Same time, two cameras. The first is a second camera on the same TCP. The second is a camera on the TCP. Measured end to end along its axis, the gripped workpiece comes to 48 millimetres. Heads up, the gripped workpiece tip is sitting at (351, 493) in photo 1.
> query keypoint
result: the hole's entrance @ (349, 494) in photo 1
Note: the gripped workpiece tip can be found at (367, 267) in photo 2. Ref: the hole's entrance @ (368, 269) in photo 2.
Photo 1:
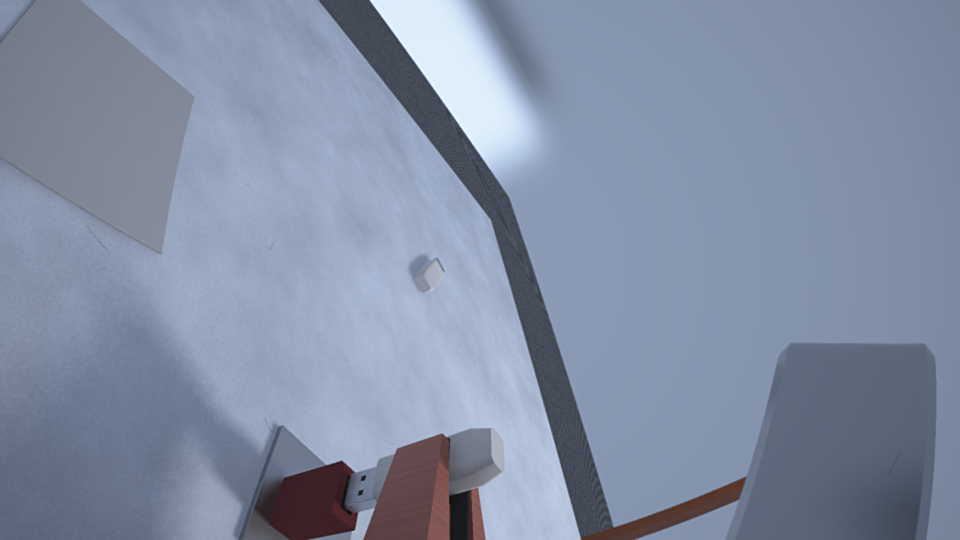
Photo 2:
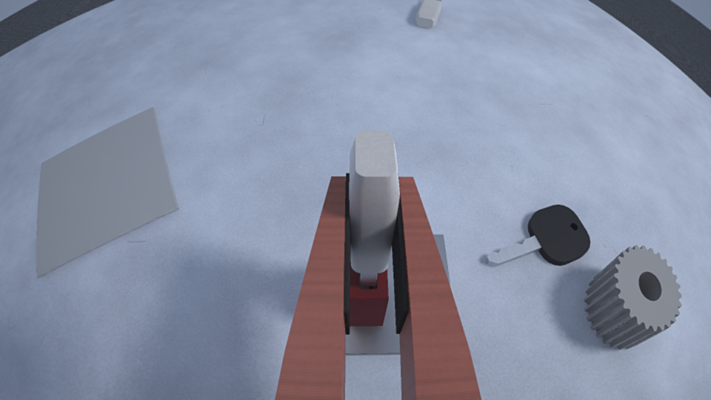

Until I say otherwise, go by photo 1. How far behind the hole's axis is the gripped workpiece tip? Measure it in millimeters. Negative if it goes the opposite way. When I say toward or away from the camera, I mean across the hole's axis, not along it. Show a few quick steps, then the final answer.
Photo 1: tip at (351, 493), hole at (349, 494)
Photo 2: tip at (367, 267), hole at (368, 269)
Let g be the gap along the axis, d the offset away from photo 1's camera, and s the offset downward in photo 1
s ≈ -0.2 mm
In photo 1 it looks 0.8 mm out along the axis: 0.8 g + 0.6 d = 0.8
In photo 2 it looks -0.1 mm across the axis (right is positive): 0.69 d + 0.72 s = -0.1
Solving: g = 1.0 mm, d = 0.1 mm
=> +0.1

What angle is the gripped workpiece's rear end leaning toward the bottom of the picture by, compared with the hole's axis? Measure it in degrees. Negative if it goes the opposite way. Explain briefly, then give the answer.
Tip at (351, 493)
30 mm back along its center line: (437, 469)
If it were straight, that would be at (437, 468)
The difference has a component of 0.2 px toward the bottom of the picture
At about 3.64 px/mm, that's 0.2 / 3.64 = 0.1 mm
Its rear end leans asin(0.1 / 30) = 0° that way
=> 0

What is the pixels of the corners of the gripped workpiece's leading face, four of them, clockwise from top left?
(350, 473), (359, 481), (353, 513), (343, 506)

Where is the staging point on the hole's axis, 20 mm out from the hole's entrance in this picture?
(404, 479)

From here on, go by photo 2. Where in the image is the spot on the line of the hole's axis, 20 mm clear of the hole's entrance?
(370, 234)

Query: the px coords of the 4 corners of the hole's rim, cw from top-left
(359, 250), (376, 250), (377, 289), (359, 289)

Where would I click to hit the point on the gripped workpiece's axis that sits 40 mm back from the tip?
(373, 180)

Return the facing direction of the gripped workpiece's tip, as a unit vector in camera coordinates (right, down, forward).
[0.00, 0.59, 0.81]

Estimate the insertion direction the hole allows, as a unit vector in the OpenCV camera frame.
[0.00, 0.59, 0.81]

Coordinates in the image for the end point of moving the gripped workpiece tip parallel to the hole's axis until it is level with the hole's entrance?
(367, 268)

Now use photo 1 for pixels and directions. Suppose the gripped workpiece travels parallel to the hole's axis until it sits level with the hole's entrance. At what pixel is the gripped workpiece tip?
(349, 494)
